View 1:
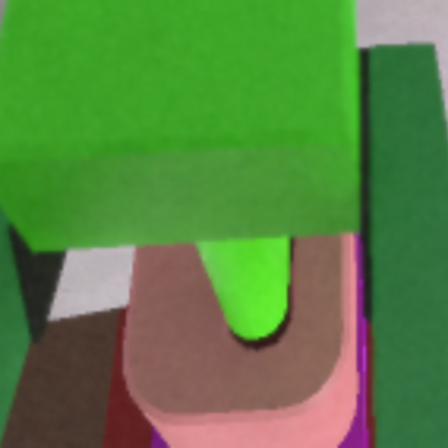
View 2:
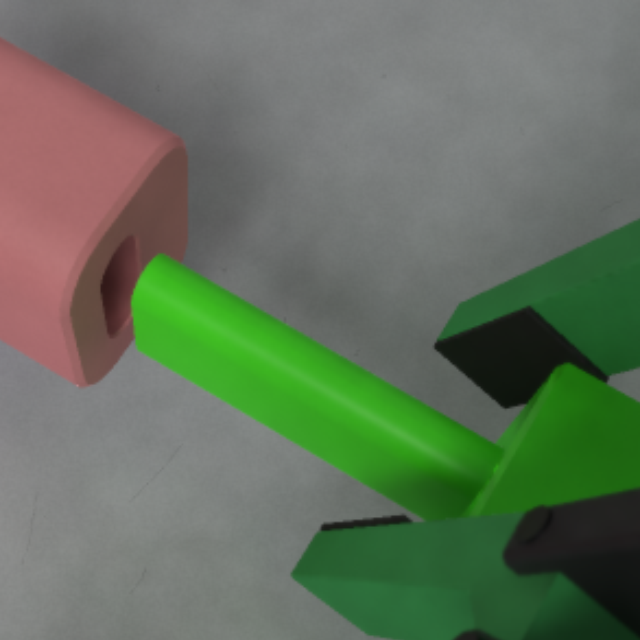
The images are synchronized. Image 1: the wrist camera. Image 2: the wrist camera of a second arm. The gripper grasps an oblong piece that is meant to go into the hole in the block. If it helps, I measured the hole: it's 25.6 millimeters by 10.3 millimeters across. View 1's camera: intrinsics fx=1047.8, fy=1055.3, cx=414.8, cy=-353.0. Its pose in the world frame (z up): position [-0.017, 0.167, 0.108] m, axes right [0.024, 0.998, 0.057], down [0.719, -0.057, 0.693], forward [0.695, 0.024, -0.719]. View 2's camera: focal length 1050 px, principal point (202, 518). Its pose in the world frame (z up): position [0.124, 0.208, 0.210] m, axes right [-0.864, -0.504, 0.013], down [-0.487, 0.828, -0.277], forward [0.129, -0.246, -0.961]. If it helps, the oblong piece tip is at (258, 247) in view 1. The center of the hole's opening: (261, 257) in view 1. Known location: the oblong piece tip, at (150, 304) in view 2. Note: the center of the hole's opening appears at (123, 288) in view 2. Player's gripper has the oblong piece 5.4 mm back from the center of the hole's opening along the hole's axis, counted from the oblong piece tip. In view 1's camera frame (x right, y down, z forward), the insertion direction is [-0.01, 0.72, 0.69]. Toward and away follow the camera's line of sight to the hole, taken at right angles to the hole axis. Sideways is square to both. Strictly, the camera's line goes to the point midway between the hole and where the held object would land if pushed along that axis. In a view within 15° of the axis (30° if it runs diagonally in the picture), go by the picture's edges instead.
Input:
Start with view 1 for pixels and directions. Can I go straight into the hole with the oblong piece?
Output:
Yes. It's lined up and straight, so guide it straight in.
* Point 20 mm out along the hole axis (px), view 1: (249, 215)
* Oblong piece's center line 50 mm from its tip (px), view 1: (223, 121)
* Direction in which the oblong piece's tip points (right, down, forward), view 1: [-0.01, 0.72, 0.70]
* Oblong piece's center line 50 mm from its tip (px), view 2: (411, 456)
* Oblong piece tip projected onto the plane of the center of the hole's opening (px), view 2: (123, 288)
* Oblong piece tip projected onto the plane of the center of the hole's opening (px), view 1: (261, 258)
